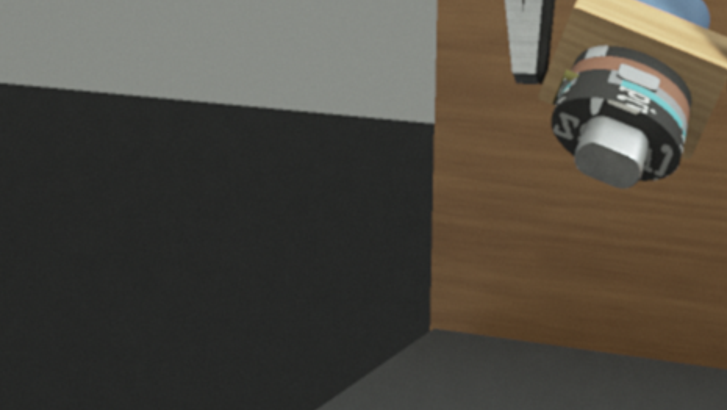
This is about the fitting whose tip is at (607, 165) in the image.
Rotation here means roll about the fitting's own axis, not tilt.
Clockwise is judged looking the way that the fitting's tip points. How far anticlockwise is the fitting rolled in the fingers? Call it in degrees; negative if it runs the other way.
19.9
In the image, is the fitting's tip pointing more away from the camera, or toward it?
Toward
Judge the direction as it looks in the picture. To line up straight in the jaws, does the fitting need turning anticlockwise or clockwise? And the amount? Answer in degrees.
Anticlockwise, 19.9 degrees
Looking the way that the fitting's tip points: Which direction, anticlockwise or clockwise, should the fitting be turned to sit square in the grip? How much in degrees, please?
Clockwise, 19.9 degrees
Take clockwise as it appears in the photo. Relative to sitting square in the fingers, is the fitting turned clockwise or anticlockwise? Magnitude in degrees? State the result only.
Clockwise, 19.9 degrees
